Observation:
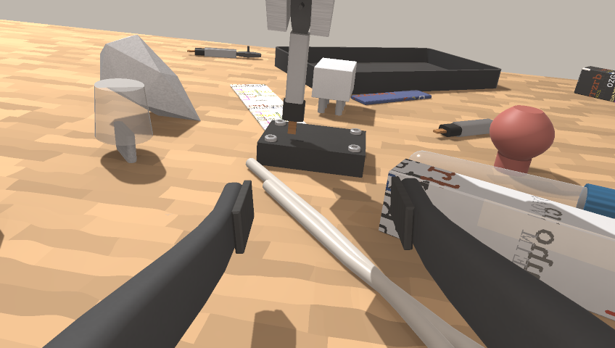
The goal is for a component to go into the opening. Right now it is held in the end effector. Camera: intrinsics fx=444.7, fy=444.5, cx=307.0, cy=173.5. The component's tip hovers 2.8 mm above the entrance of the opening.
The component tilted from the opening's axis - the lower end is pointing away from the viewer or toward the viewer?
Away
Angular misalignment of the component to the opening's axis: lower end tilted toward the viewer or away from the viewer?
Away
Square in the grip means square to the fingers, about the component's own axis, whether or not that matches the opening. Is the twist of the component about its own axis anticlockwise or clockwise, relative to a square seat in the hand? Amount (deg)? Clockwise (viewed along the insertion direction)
Can't tell exactly from this view: probably between 11.0° clockwise and 47.0° anticlockwise. I'd look again from closer, or from another side.
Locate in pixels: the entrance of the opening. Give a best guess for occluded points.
[299, 140]
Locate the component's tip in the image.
[291, 133]
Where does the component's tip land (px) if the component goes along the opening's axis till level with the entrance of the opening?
[291, 138]
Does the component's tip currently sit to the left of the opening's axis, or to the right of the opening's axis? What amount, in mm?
Left, 4.0 mm
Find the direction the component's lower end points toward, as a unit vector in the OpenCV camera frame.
[-0.10, 0.87, 0.48]
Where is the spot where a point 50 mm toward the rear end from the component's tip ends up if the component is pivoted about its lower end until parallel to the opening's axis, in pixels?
[299, 27]
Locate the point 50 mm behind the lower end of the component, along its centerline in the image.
[300, 28]
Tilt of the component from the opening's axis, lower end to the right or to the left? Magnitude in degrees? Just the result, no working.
Left, 0.8°
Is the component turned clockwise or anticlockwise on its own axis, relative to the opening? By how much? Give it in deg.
Unclear from this view: probably between 19.0° clockwise and 39.0° anticlockwise. I'd look again from closer, or from another side.
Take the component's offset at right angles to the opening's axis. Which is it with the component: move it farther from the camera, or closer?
Move it closer to the camera, 2.1 mm.
